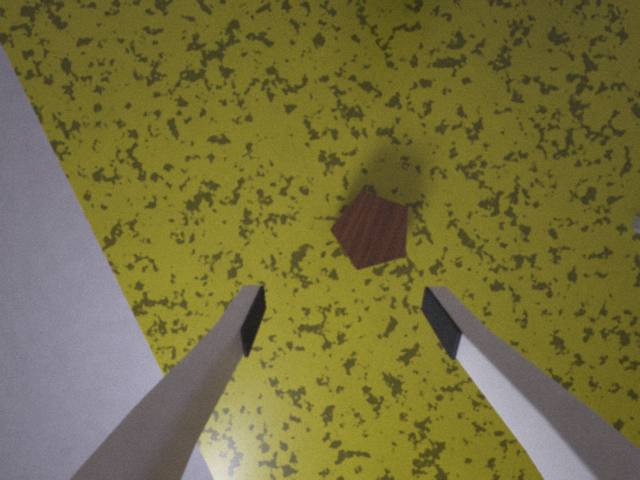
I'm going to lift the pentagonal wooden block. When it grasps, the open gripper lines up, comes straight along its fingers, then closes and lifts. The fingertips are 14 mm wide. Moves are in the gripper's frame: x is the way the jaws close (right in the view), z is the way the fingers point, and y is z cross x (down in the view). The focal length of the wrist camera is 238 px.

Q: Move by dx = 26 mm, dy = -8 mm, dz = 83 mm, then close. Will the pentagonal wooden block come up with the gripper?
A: Yes.

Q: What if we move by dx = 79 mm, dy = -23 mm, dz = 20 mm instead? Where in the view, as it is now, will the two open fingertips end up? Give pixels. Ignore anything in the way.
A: (411, 241) and (559, 242)

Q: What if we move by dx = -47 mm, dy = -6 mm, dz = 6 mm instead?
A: (179, 281) and (330, 282)
